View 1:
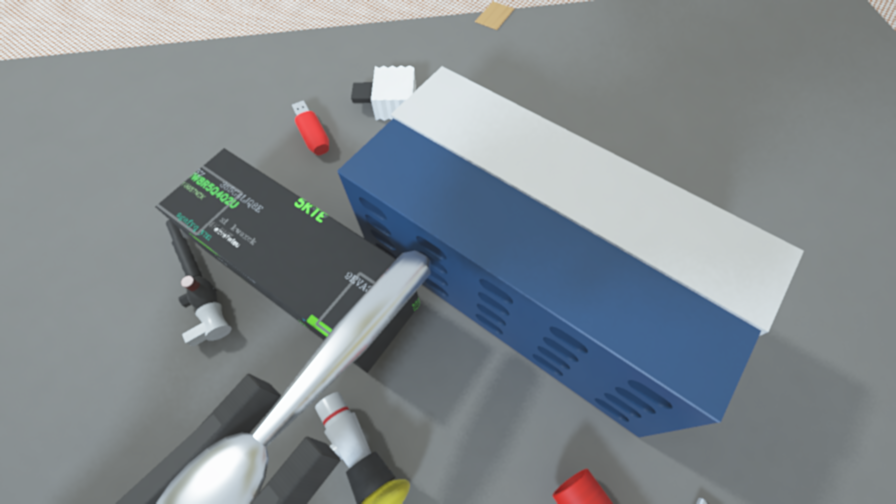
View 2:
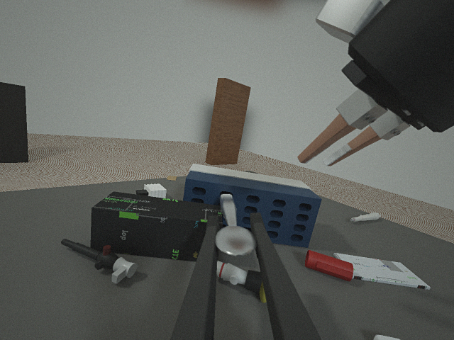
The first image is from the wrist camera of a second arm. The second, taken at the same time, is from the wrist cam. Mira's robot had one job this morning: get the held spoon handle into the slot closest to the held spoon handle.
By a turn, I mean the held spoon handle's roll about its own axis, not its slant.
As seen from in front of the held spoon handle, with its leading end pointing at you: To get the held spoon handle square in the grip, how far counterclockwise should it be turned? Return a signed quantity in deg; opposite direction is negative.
-5.1

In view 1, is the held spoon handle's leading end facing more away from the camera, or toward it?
away

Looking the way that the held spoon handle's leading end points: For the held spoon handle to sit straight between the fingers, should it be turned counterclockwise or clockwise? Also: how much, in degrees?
counterclockwise, 5.1°

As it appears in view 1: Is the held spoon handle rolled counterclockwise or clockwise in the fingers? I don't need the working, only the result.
clockwise
